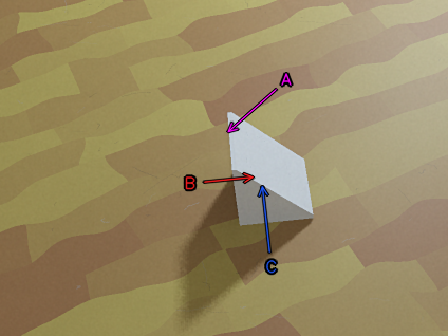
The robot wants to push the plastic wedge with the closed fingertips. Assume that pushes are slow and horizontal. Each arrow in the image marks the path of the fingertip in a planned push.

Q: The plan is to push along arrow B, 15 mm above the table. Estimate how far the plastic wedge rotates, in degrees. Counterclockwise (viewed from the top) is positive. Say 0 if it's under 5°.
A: 0
